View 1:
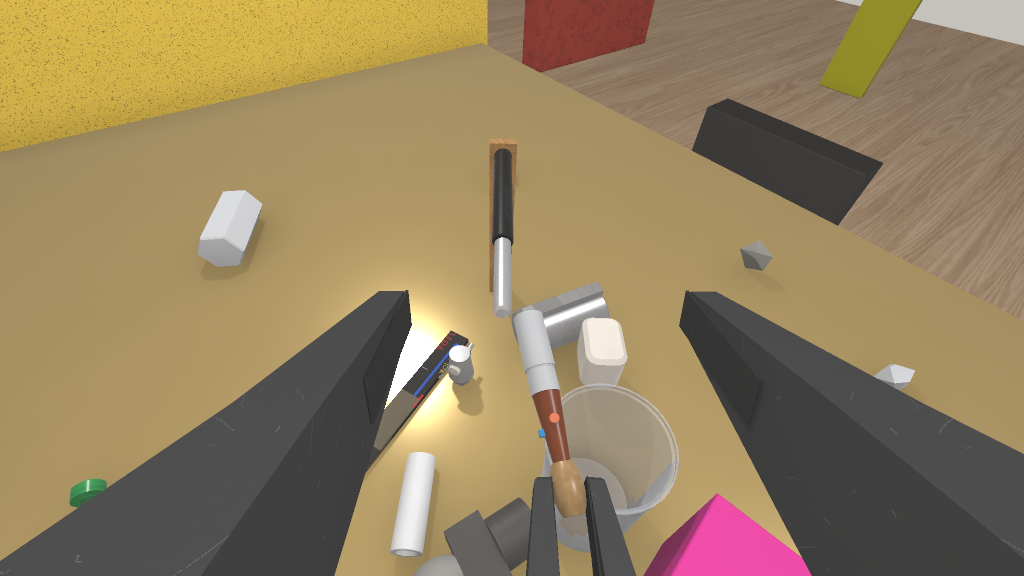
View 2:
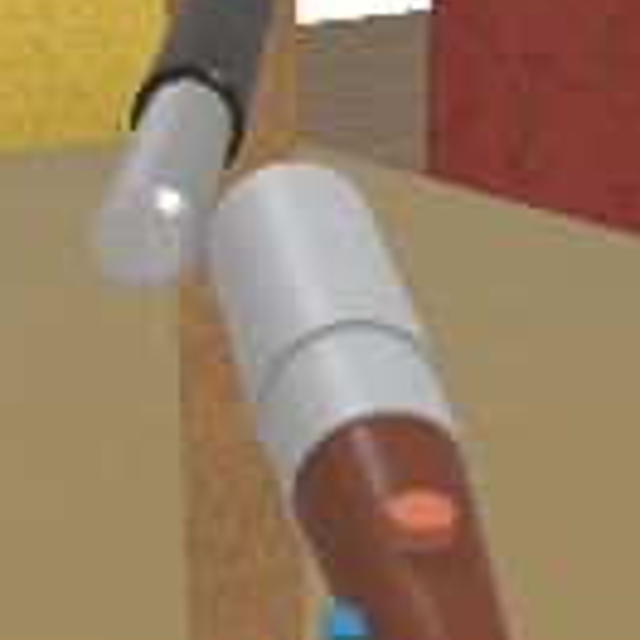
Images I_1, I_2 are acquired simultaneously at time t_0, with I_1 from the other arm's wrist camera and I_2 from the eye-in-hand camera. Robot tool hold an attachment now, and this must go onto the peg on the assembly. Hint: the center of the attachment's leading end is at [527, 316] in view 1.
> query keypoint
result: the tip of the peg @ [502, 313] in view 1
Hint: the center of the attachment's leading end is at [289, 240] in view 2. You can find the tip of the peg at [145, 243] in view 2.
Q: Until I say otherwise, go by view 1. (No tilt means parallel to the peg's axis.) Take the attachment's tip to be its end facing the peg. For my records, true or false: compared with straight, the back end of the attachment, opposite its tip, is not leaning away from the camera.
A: False

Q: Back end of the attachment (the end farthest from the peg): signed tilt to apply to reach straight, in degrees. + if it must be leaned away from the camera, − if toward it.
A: -13.4°

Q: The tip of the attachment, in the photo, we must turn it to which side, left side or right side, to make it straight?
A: right

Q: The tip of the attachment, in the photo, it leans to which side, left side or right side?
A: left
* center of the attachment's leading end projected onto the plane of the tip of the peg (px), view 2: [289, 234]
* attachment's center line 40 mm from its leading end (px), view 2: [399, 545]

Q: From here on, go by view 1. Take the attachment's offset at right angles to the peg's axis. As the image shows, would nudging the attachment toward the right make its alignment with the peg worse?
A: Yes

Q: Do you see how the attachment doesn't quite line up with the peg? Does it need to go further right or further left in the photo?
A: It needs to go further left.
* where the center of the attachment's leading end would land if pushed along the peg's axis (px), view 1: [527, 313]
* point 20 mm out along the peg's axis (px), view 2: [118, 317]
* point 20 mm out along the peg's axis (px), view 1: [502, 352]
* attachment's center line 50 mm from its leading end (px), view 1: [555, 435]
